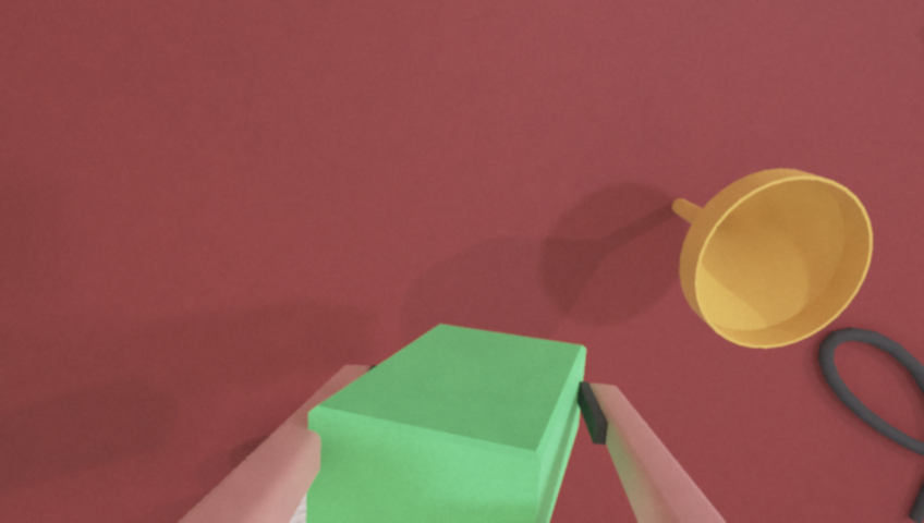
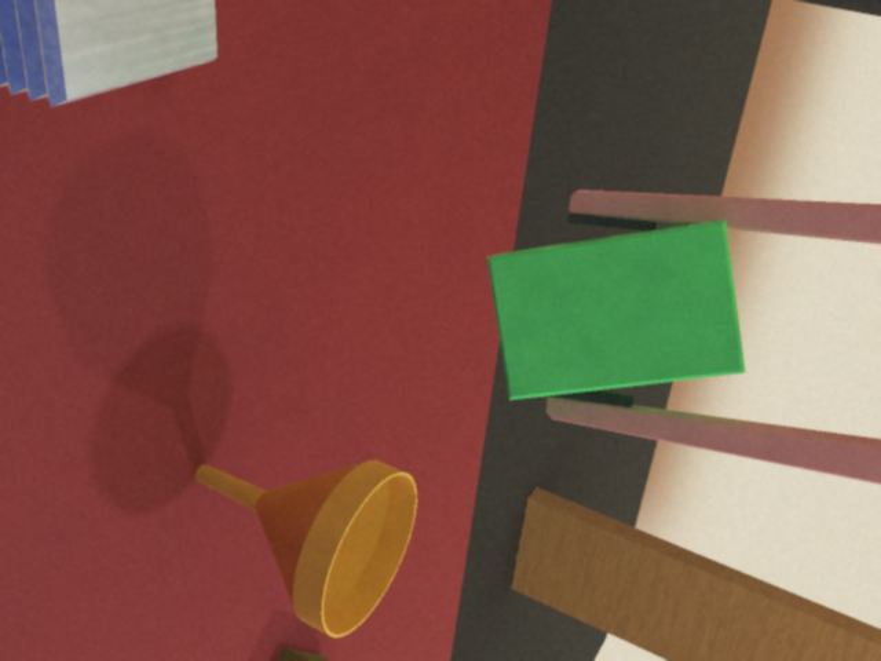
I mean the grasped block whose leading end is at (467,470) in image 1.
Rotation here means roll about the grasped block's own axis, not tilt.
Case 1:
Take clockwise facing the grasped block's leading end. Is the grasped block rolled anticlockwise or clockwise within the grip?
Anticlockwise

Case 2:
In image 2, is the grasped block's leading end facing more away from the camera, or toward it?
Toward

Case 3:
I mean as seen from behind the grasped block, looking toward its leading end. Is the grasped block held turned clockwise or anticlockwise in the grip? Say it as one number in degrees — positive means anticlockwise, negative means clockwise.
-15
